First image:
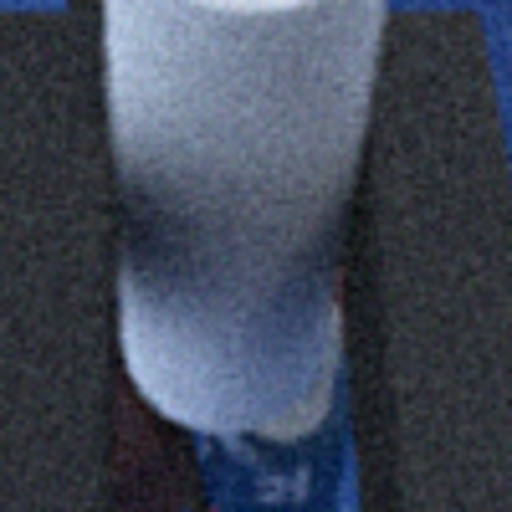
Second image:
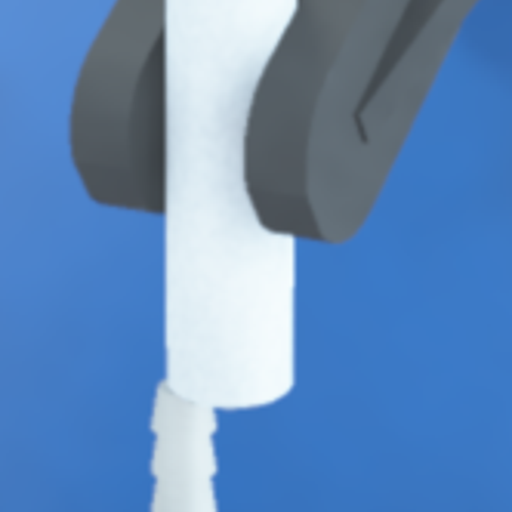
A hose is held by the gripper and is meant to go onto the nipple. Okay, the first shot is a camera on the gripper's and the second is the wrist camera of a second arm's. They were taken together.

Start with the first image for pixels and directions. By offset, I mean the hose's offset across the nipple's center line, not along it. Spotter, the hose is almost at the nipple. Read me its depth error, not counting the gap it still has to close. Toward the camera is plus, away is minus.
+2 mm
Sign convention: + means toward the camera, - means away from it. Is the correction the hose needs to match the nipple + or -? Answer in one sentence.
The correction is -.
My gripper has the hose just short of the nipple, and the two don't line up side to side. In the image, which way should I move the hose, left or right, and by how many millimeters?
Right, 3 mm
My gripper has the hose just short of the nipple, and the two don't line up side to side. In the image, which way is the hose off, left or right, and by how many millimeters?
Left, 3 mm
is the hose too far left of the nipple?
yes
